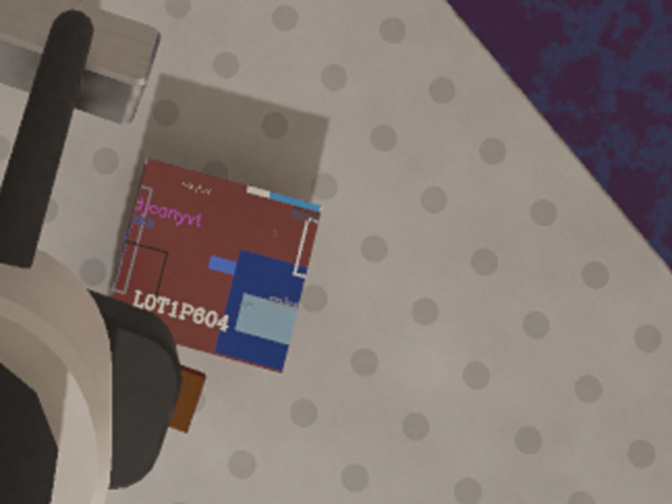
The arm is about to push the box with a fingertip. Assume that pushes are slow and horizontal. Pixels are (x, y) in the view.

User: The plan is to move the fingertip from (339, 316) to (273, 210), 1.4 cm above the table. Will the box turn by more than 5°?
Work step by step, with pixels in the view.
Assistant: In the view, it goes mostly up.
The center of mass is at (211, 261).
The push's line passes right of the center of mass.
Pushing up, right of the center of mass, turns it counterclockwise.
Answer: Yes
